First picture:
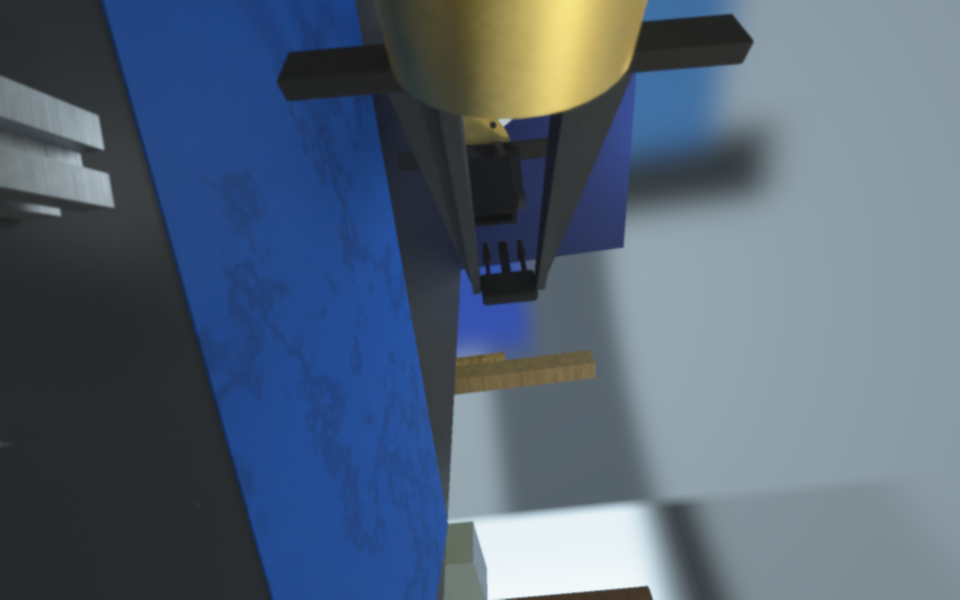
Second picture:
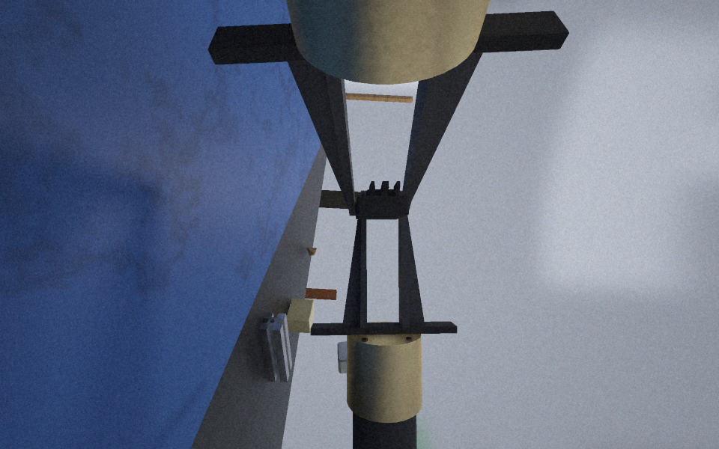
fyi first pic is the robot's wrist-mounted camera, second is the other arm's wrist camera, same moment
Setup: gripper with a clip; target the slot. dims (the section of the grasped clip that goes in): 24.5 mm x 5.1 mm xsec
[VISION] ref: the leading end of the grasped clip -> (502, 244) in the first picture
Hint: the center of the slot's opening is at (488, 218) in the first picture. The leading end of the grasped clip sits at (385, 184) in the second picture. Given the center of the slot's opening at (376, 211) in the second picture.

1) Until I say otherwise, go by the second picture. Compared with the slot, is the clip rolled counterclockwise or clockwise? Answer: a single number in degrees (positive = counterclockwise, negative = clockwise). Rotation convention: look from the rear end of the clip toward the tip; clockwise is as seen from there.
0
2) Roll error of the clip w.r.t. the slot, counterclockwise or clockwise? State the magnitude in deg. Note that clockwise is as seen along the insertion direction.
0°
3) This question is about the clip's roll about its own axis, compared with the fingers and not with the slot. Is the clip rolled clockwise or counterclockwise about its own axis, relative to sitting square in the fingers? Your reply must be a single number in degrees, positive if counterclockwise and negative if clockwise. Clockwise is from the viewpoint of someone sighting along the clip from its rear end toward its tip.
0
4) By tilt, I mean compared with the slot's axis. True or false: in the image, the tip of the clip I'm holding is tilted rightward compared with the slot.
False
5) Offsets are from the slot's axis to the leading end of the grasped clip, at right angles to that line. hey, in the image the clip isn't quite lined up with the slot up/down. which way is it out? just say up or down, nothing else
up
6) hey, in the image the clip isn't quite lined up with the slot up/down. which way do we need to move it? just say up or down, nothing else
down
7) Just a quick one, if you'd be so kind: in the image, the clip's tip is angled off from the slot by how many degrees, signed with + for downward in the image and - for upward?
-8°
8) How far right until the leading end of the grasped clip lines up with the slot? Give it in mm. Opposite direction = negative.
-7.2
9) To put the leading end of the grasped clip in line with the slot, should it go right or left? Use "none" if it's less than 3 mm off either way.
left
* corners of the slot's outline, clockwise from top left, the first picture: (463, 216), (512, 213), (512, 220), (464, 224)
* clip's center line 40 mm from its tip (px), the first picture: (510, 299)
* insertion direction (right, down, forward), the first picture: [-0.05, -0.87, 0.49]
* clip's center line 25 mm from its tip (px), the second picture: (383, 193)
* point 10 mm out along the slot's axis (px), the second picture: (375, 213)
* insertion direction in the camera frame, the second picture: [0.05, -0.06, -1.00]
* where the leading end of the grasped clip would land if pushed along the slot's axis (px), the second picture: (385, 183)
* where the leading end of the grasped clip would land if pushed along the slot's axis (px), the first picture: (502, 242)
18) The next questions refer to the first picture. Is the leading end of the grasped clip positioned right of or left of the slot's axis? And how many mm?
right, 6.7 mm
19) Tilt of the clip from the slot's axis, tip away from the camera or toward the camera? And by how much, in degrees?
away, 8°
